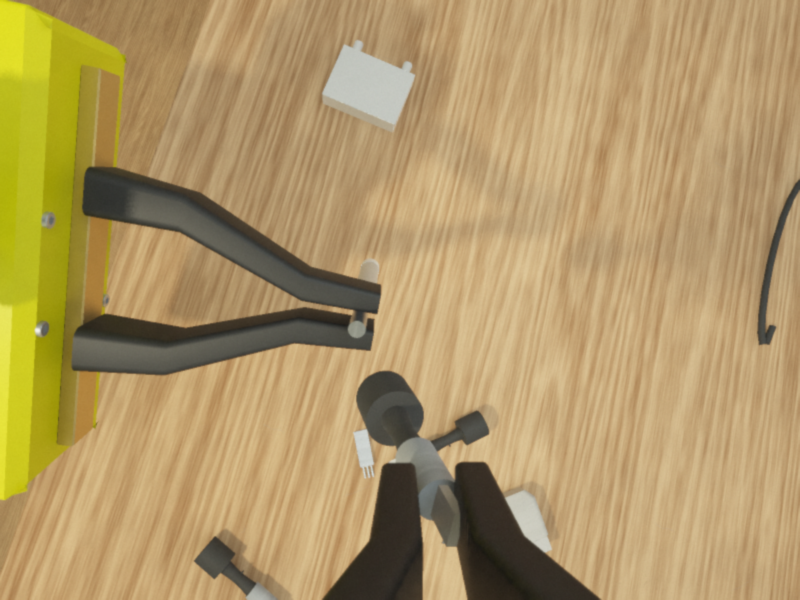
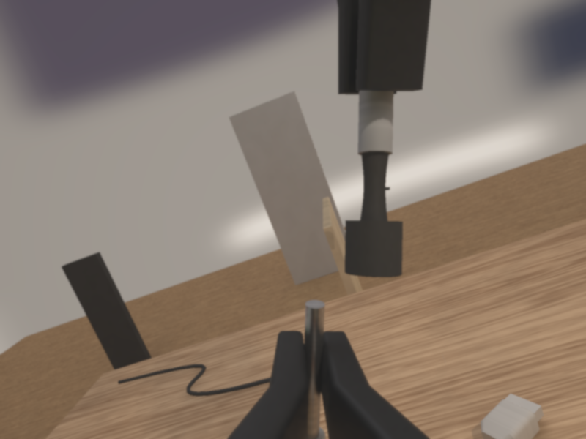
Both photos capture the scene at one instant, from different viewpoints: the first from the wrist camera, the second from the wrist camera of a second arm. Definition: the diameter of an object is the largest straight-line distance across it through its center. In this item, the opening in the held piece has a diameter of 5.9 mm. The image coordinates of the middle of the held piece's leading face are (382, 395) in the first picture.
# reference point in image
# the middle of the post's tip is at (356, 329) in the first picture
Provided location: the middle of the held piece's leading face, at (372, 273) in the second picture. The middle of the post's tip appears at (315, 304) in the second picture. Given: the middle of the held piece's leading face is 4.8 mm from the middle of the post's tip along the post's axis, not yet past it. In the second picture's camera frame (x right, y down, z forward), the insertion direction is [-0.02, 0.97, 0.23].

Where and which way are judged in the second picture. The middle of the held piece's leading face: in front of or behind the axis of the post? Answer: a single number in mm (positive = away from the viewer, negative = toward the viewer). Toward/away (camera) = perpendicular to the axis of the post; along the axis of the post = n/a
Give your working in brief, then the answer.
The second picture: leading end at (372, 273), post at (315, 304)
The first picture: leading end at (382, 395), post at (356, 329)
Let g be the gap along the axis, d the offset away from the second picture's camera, and s the offset to the right in the second picture
s ≈ 16.3 mm
In the second picture it looks 10.1 mm out along the axis: 0.91 g + 0.42 d - 0.03 s = 10.1
In the first picture it looks 12.5 mm across the axis (right is positive): 0.99 d - 0.14 s = 12.5
Solving: g = 4.7 mm, d = 14.9 mm
=> +14.9
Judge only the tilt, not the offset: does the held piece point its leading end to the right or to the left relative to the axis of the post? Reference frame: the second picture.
right
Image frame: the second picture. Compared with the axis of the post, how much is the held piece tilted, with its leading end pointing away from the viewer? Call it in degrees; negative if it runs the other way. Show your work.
If it were straight, the held piece would be seen about 70° from end-on
It's seen about 83° from end-on
Its rear end leans 83 - 70 = 13° away from the viewer, so its leading end points toward the viewer
=> -13
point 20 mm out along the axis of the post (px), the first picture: (352, 348)
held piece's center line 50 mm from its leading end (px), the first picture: (430, 484)
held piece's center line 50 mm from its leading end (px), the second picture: (375, 112)
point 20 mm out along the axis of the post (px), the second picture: (317, 235)
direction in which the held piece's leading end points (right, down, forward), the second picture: [-0.02, 1.00, -0.01]
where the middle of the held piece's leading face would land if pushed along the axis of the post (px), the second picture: (371, 288)
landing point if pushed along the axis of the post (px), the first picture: (383, 390)
